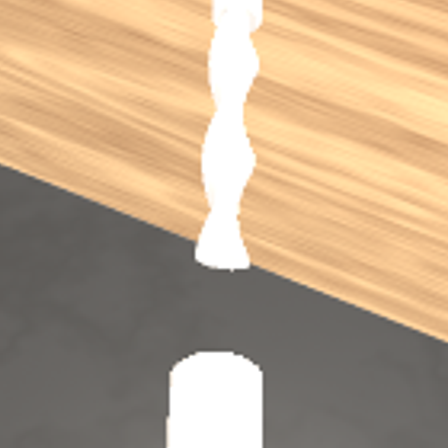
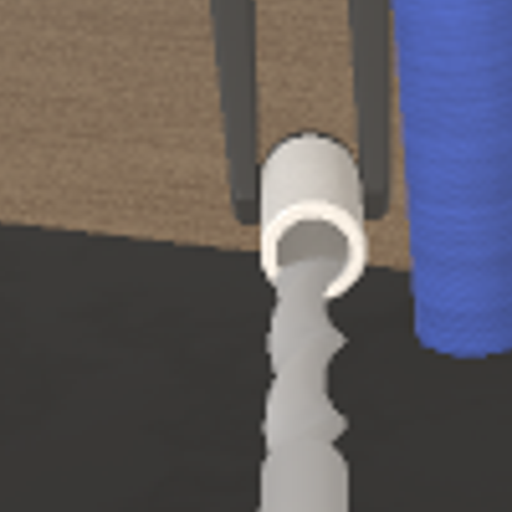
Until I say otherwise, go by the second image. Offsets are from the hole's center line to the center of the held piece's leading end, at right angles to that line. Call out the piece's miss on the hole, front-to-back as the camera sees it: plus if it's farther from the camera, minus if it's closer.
-4.0 mm
